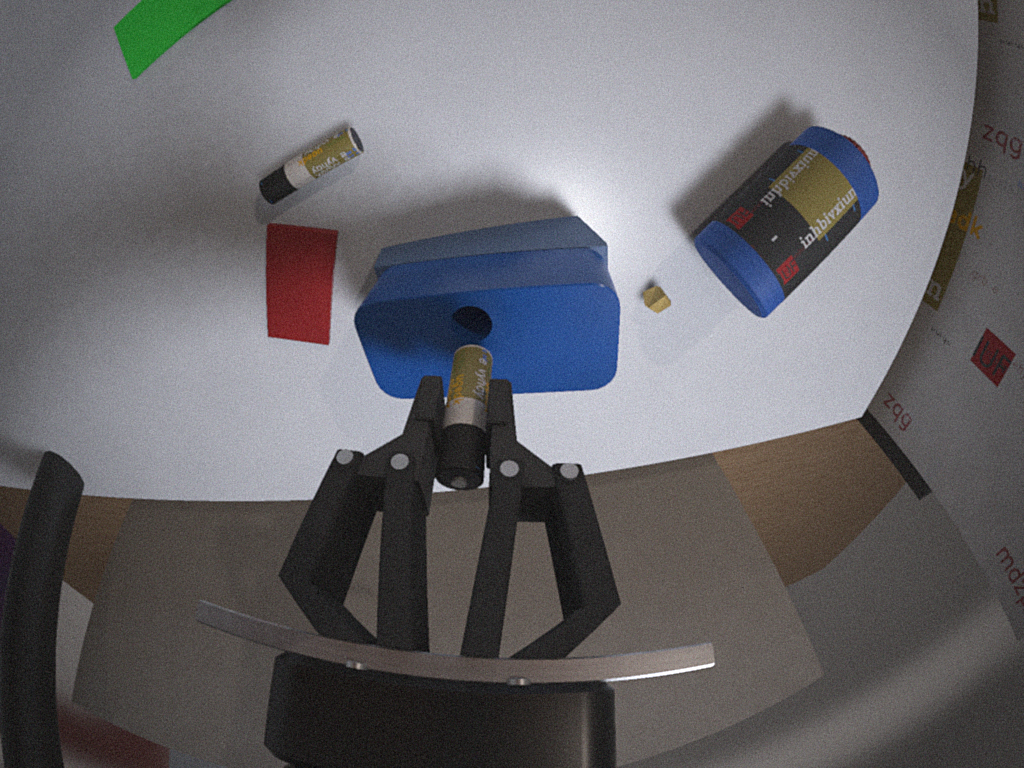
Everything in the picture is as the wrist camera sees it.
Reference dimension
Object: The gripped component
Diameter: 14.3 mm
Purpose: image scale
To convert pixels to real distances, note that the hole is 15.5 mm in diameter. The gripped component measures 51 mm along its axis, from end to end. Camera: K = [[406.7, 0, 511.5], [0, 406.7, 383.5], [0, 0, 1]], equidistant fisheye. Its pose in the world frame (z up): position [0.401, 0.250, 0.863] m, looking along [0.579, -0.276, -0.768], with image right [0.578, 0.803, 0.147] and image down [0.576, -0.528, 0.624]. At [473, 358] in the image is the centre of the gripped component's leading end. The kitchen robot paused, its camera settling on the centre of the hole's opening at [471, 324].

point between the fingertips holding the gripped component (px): [467, 403]
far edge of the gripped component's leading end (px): [469, 371]
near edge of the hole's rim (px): [475, 306]
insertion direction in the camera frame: [0.05, -0.65, 0.76]
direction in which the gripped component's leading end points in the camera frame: [0.02, -0.74, 0.67]
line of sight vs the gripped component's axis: 45 deg
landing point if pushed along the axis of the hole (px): [475, 348]
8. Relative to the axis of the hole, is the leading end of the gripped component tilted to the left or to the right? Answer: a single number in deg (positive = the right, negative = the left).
-4
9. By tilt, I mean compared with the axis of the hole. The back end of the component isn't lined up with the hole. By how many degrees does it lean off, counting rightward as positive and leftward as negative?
+4°
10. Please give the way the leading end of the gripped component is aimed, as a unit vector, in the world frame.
[-0.03, 0.22, -0.97]
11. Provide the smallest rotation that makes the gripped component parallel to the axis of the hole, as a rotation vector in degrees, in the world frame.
[-3, -7, -2]
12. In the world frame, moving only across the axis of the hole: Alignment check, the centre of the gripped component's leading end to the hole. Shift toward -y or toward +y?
+y
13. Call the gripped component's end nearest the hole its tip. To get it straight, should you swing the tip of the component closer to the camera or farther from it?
farther
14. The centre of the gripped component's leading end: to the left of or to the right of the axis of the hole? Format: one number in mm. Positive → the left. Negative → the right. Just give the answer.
-3.5
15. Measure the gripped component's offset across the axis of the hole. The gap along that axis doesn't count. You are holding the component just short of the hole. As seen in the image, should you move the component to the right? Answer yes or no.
No
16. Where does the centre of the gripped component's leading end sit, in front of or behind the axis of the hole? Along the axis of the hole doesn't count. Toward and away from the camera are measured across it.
behind
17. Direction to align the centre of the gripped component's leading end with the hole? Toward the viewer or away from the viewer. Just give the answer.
toward
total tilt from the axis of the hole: 8 deg
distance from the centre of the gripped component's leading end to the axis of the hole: 10.7 mm
